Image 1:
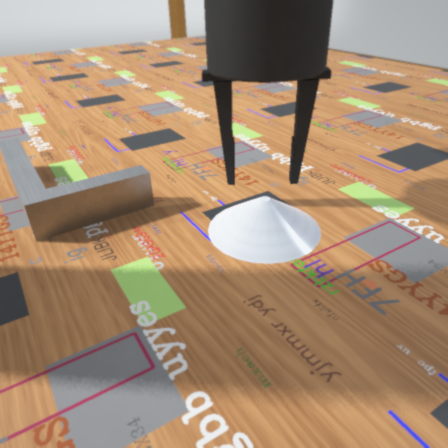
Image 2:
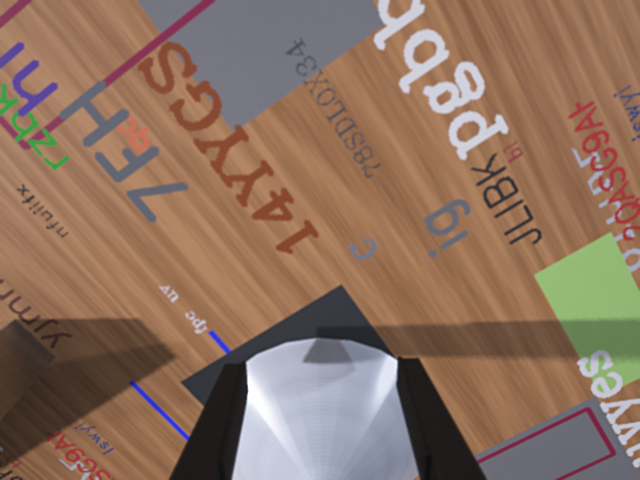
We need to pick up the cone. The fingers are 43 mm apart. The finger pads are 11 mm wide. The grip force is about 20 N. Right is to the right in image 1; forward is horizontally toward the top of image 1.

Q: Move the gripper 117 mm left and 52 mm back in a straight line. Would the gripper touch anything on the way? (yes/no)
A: no
